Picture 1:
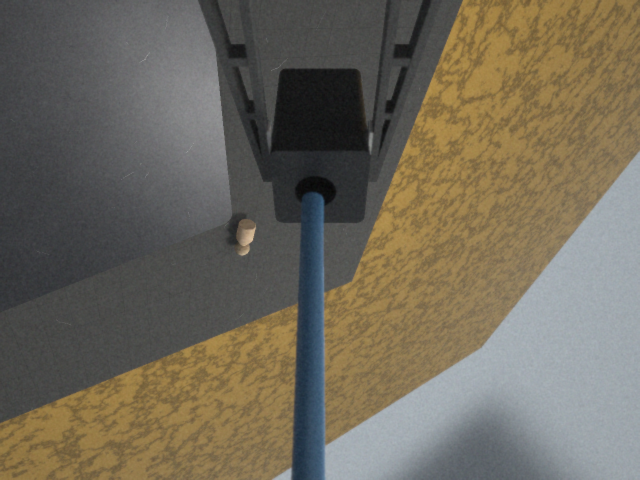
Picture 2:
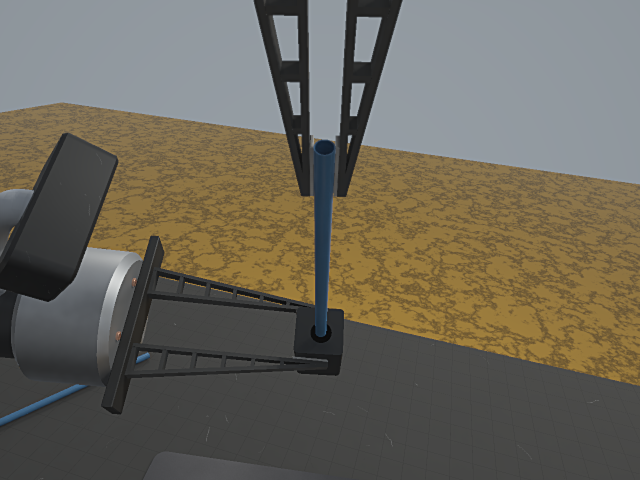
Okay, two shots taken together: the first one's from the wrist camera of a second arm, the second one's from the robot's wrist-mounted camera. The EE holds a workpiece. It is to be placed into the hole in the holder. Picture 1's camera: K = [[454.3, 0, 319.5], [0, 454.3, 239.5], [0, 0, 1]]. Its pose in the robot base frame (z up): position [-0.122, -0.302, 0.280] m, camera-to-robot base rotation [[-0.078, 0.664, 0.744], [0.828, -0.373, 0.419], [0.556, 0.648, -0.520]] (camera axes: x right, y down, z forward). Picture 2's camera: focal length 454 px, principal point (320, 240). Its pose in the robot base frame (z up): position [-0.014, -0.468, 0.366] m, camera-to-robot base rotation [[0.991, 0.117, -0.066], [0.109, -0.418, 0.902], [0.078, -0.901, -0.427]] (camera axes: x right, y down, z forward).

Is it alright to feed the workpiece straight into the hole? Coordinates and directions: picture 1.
Yes. It's lined up and straight, so guide it straight in.
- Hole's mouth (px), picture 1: (315, 192)
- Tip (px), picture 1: (312, 200)
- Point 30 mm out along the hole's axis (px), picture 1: (314, 266)
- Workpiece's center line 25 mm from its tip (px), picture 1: (311, 262)
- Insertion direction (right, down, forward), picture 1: [0.00, -0.75, 0.67]
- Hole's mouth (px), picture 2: (321, 332)
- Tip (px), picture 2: (320, 331)
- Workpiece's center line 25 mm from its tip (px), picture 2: (321, 316)
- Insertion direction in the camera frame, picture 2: [0.00, 0.52, 0.86]
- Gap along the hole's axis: 3.8 mm
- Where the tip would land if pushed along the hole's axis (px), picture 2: (320, 333)
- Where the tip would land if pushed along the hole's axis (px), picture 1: (312, 191)

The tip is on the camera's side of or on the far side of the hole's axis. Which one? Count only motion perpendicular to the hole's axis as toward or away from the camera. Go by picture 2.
Camera's side

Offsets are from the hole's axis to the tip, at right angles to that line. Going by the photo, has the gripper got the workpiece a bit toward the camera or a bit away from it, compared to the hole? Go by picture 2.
A bit toward the camera, 0.9 mm.
